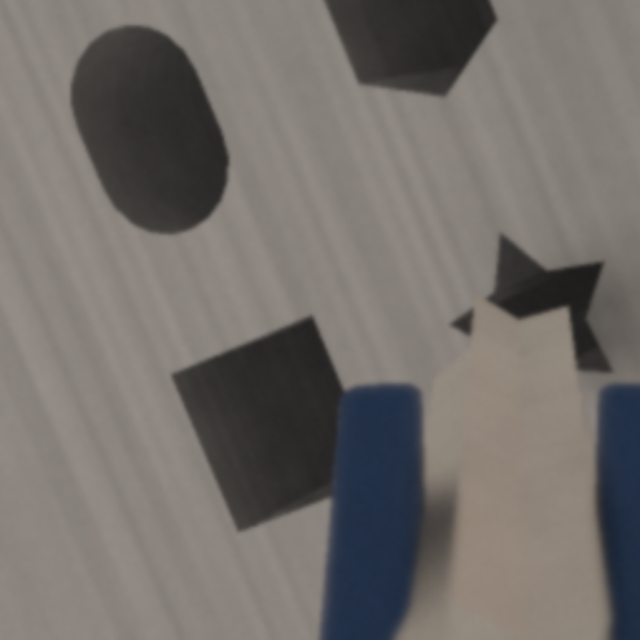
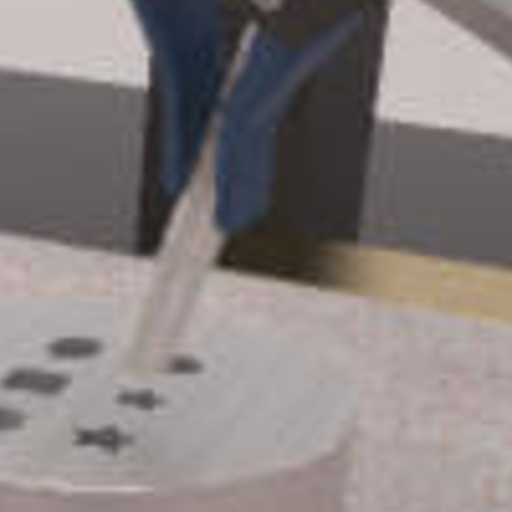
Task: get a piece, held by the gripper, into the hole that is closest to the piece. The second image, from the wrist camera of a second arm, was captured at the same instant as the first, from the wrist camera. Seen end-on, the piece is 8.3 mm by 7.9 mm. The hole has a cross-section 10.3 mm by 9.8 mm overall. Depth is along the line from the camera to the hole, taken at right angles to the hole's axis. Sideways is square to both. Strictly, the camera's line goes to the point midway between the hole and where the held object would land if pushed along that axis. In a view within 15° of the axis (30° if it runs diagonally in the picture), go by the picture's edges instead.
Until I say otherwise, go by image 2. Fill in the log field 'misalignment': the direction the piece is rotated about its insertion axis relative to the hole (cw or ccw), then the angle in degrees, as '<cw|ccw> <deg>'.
ccw 4

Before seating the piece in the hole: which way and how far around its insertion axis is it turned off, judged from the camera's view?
counterclockwise 4°

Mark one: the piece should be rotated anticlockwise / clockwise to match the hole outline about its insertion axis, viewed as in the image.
clockwise

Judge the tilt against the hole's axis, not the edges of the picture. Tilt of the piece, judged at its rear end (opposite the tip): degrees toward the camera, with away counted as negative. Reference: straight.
14°

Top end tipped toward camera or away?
toward

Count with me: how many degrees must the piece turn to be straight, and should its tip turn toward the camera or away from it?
14 degrees, toward the camera.

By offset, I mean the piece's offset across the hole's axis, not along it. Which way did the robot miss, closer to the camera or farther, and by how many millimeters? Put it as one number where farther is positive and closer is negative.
-1.5 mm

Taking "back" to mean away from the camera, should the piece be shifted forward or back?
back

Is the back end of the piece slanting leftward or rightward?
It slants rightward.
